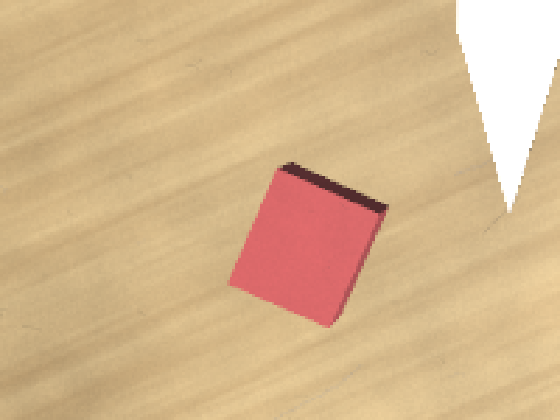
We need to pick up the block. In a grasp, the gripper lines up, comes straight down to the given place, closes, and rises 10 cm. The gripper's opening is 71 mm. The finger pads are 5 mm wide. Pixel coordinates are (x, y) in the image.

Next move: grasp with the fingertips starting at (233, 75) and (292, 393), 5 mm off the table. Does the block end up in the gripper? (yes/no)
no
